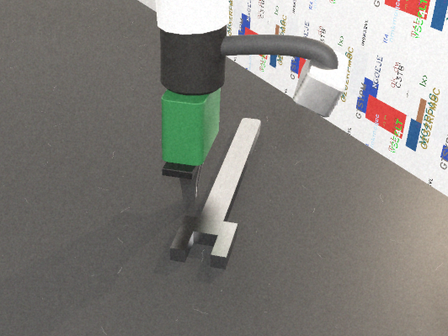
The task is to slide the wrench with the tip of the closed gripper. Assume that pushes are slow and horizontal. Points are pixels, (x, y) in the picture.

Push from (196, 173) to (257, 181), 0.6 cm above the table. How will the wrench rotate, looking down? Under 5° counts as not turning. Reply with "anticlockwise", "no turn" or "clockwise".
clockwise
